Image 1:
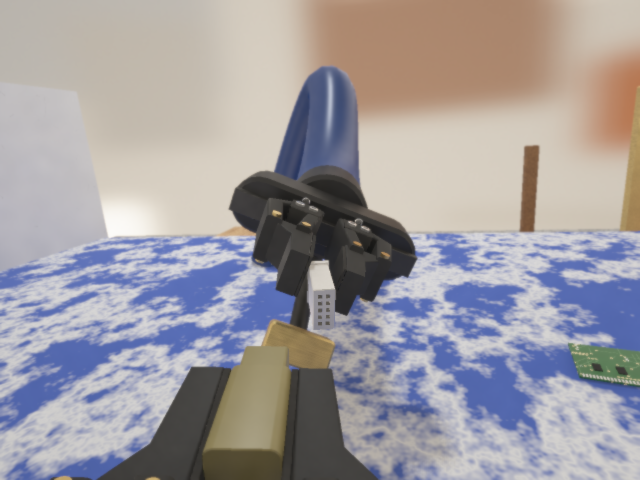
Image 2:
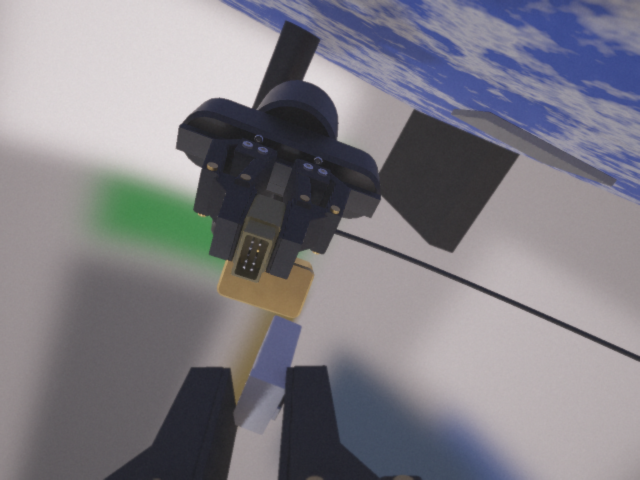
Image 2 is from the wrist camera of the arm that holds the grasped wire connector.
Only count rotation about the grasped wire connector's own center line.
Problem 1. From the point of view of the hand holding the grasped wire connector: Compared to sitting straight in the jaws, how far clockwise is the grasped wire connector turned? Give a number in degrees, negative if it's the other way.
21
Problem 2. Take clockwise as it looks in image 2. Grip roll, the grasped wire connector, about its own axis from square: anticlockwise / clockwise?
Clockwise
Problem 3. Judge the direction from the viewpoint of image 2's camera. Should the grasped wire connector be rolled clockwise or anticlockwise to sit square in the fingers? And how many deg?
Anticlockwise, 21 deg
